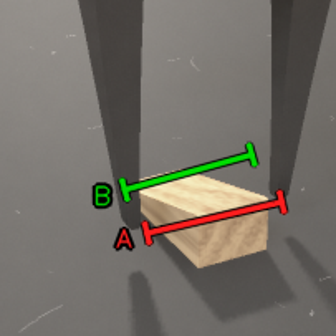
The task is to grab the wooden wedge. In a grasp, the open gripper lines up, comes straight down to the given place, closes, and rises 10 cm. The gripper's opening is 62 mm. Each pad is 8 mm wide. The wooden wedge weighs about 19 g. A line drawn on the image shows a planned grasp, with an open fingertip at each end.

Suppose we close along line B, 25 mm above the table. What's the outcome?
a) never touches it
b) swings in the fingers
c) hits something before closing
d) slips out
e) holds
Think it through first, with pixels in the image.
Open fingertips: [124, 189] and [251, 154]
Way in: clear.
Between the pads: nothing. They close 9 mm short of it.
Answer: a
